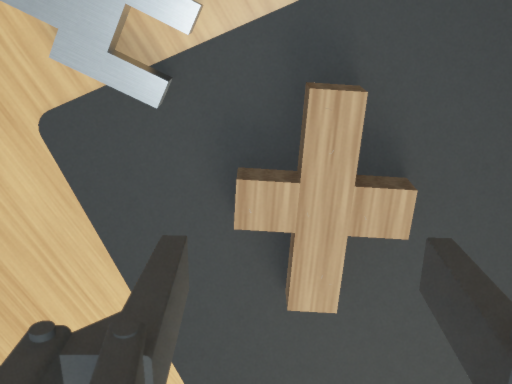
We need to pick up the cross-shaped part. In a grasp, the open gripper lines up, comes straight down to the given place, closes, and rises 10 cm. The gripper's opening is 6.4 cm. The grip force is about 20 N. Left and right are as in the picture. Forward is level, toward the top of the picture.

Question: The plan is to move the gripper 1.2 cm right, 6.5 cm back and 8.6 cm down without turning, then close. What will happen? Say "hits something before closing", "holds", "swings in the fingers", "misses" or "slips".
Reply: holds

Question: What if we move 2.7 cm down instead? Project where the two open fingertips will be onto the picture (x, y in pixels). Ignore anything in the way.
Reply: [199, 222] and [396, 224]

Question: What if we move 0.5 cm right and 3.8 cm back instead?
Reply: [210, 375] and [424, 377]

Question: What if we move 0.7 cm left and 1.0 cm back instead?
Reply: [164, 295] and [392, 297]

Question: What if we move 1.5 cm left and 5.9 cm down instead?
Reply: [168, 188] and [335, 190]

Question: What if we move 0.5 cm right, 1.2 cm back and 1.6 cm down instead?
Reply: [212, 271] and [419, 273]
